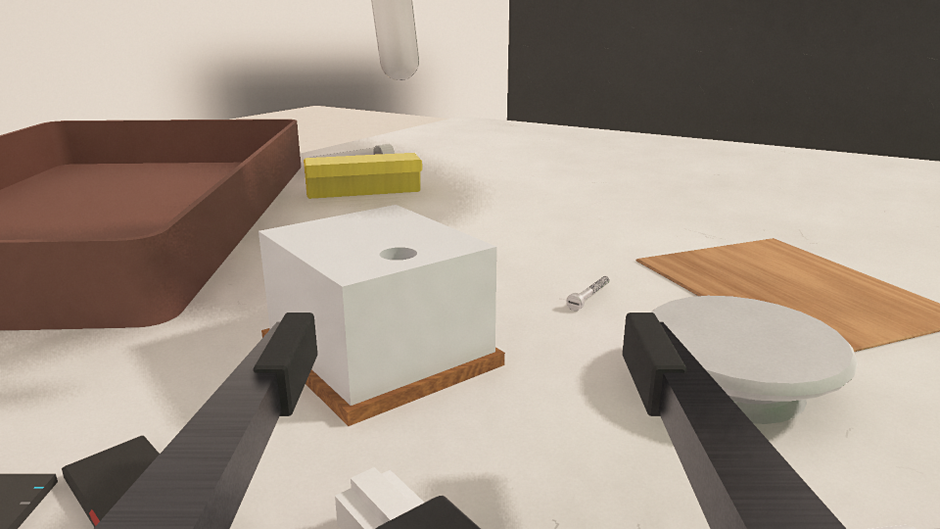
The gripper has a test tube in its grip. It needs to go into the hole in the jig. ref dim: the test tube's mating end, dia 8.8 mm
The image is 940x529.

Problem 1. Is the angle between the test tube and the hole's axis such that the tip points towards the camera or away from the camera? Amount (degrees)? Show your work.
If it were straight, the test tube would be seen about 85° from end-on
It's seen about 79° from end-on
Its top leans 85 - 79 = 6° towards the camera, so its tip points away from the camera
Answer: away, 6°
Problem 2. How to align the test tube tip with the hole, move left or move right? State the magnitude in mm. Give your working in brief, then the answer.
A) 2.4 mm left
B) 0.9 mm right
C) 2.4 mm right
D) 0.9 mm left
Tip at (402, 80), hole at (398, 253)
Gap along the axis ≈ 42.3 mm
Pushed straight in, it lands at (408, 255)
Its miss has a component of 9.6 px right
Scale that way ≈ 4.02 px/mm
Offset = 9.6 / 4.02 = 2.4 mm
Answer: A
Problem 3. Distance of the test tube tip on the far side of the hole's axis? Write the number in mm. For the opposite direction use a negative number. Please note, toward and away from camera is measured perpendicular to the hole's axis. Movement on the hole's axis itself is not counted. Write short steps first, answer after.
Tip at (402, 80), hole at (398, 253)
Gap along the axis ≈ 42.3 mm
Pushed straight in, it lands at (408, 255)
Its miss has a component of 2.5 px towards the camera
Scale that way ≈ 1.37 px/mm
Offset = 2.5 / 1.37 = 1.8 mm
Answer: -1.8
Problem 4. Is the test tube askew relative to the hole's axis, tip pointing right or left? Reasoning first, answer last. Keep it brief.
Tip at (402, 80)
10 mm back along its center line: (396, 33)
If it were straight, that would be at (400, 33)
The difference has a component of 4.4 px left
At about 4.56 px/mm, that's 4.4 / 4.56 = 1.0 mm
Its top leans asin(1.0 / 10) = 6° that way, so its tip points right
Answer: right
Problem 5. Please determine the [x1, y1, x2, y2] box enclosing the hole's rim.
[379, 247, 417, 260]
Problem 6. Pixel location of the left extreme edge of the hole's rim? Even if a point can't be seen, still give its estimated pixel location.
(379, 254)
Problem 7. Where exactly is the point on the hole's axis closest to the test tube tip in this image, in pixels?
(391, 79)
